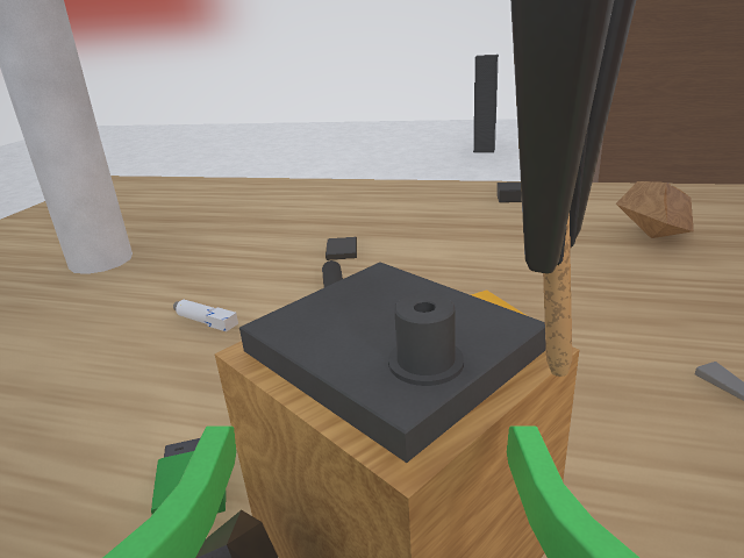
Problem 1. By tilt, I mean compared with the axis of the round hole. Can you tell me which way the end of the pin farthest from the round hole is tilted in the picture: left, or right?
Left
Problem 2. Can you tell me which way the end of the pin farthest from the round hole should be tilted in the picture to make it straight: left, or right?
Right
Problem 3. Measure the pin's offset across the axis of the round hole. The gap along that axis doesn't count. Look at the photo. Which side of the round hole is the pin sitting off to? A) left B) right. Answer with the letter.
B
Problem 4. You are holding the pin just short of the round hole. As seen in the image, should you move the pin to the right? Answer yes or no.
No
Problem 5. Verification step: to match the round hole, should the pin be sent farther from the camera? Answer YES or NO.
YES
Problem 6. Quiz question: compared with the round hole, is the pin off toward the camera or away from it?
Toward it
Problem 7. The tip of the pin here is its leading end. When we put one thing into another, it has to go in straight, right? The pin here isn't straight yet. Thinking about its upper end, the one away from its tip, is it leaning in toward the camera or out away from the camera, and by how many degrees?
Out away from the camera, 8 degrees.
